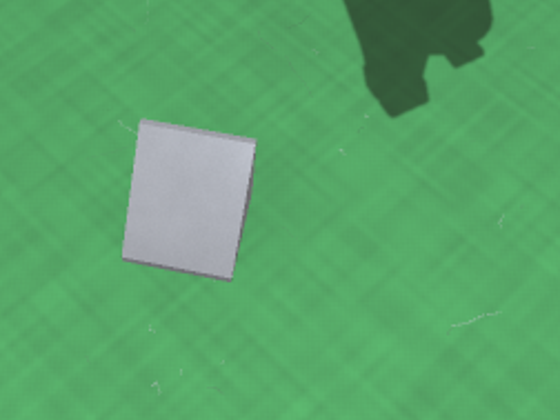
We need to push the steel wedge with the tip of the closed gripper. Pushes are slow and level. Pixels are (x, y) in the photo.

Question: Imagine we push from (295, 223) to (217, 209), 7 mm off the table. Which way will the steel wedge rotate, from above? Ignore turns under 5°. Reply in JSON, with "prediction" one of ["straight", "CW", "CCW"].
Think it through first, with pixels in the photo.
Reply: In the photo, it goes mostly left.
The center of mass is at (190, 197). Projected to the push's height, it's at (191, 204).
The push's line passes through the center of mass.
Pushing left, through the center of mass, slides it with almost no turn.
Answer: {"prediction": "straight"}
